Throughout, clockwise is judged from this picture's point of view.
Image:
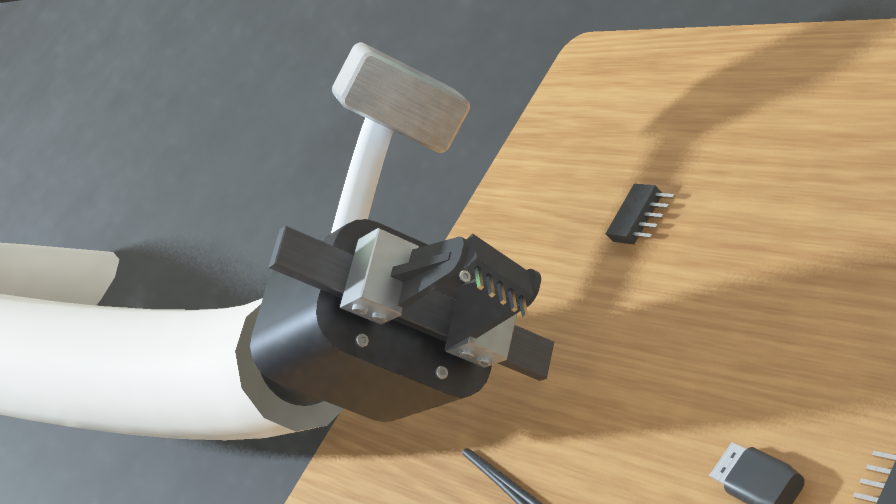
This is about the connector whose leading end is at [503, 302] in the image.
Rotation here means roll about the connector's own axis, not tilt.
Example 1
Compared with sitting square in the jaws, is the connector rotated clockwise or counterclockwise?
clockwise
